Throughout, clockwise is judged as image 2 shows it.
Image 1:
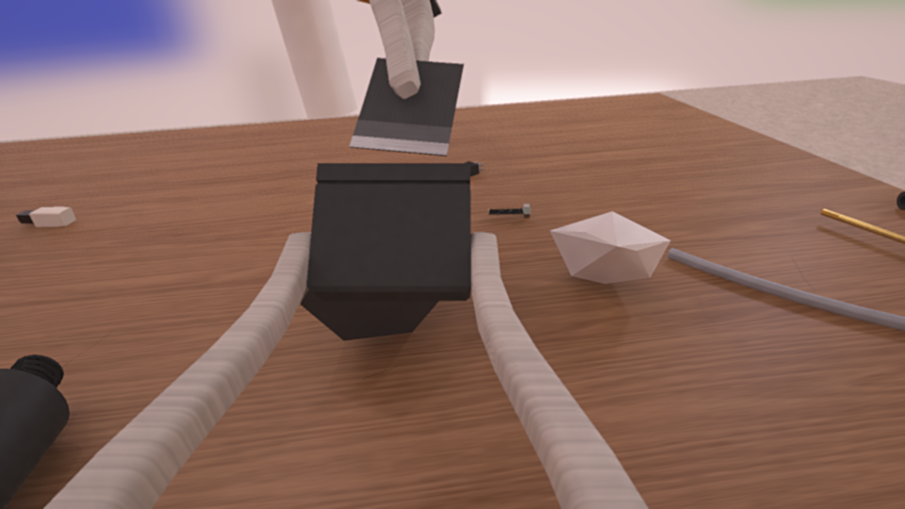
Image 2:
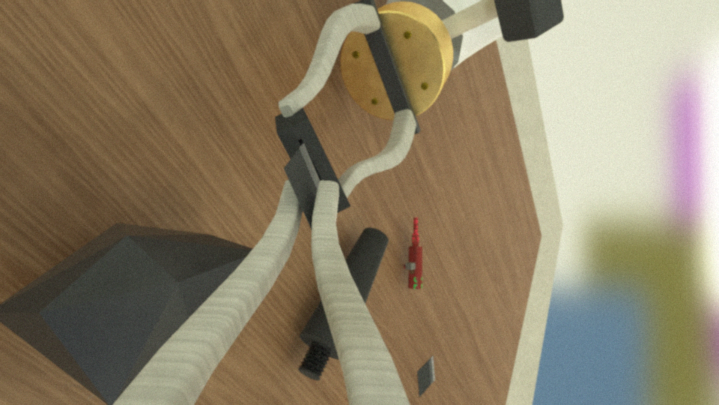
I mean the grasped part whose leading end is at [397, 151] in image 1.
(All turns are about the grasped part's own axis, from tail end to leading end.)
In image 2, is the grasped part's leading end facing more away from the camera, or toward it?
Away
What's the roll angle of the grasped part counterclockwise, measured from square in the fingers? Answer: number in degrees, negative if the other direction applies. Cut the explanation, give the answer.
22.9
